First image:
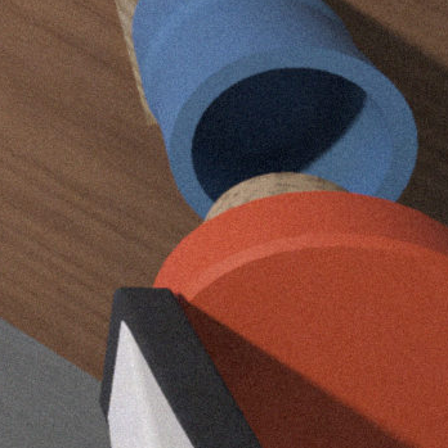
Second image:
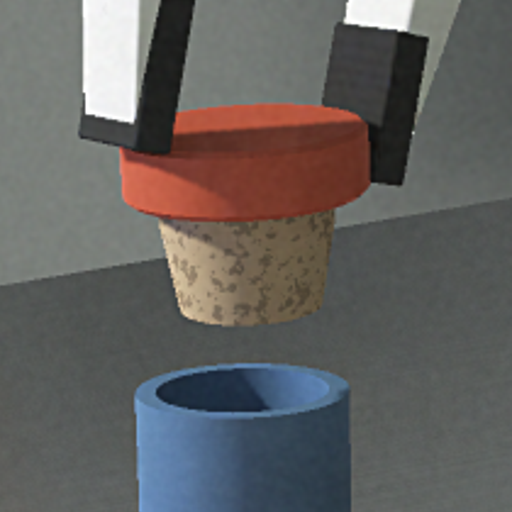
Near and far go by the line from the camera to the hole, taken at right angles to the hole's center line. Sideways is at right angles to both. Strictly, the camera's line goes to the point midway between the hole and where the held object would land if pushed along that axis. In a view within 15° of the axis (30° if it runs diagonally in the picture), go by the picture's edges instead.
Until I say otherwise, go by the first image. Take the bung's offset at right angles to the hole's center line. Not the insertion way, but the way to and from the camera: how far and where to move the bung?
5.0 mm closer to the camera
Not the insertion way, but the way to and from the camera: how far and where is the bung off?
5.0 mm too far from the camera
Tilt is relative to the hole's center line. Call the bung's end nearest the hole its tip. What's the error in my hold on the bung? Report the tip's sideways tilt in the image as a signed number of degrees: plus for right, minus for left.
3°
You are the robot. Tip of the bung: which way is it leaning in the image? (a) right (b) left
a
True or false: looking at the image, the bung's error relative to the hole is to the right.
False
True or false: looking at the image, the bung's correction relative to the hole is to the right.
True
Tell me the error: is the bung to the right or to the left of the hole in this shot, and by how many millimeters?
To the left, 6.2 millimeters
